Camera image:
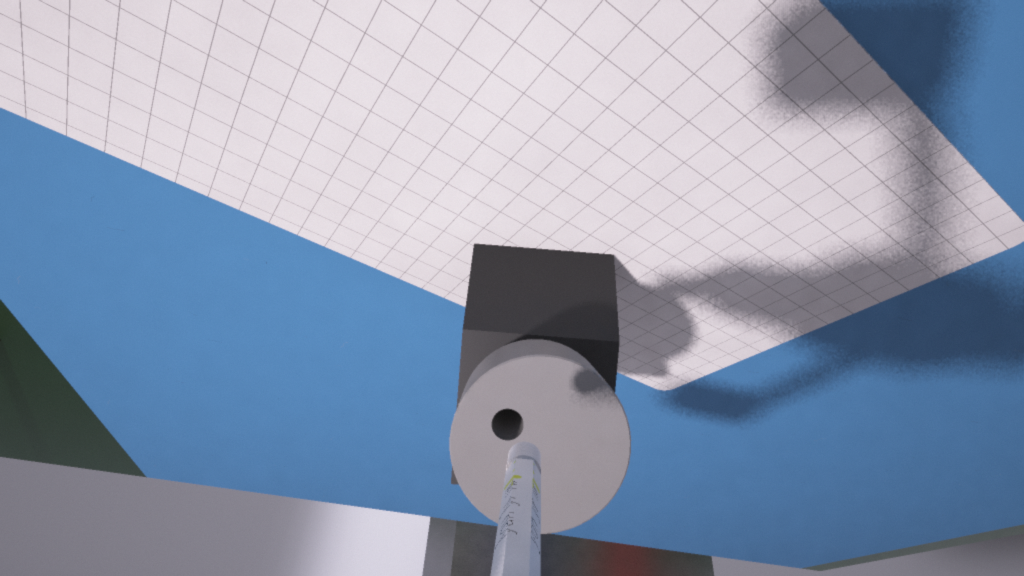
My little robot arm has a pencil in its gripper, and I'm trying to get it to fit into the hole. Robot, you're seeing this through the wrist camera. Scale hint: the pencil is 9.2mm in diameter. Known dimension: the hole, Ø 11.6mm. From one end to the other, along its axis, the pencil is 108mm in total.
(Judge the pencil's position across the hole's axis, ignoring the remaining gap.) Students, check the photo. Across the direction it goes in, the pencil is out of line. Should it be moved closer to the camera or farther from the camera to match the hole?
Farther
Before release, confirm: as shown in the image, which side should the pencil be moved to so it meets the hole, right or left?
Left
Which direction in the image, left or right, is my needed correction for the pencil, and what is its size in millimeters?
Left, 5 mm
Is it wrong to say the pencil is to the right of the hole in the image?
No
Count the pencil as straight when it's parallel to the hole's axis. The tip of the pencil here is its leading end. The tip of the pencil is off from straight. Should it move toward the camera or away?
away
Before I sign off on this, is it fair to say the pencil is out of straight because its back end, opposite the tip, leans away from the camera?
Yes
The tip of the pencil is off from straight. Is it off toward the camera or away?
toward
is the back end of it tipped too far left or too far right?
left
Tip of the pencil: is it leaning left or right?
Right.
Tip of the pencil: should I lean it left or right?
Left.
